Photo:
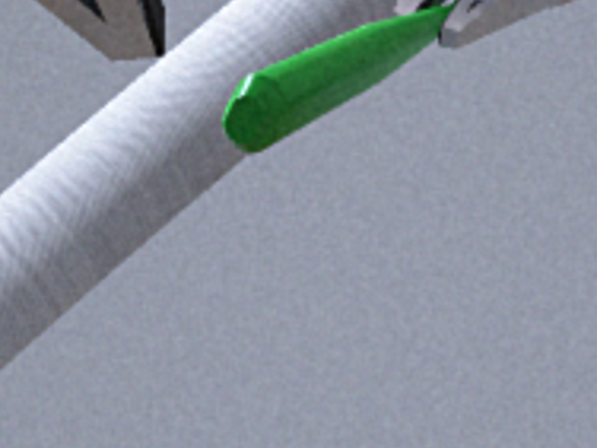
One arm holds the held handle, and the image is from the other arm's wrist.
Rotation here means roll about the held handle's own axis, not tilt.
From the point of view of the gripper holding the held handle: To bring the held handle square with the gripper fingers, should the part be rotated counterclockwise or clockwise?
clockwise
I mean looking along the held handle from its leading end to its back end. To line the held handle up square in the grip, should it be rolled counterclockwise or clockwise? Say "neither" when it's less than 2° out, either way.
counterclockwise
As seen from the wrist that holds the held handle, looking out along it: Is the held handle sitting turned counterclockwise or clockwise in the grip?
counterclockwise
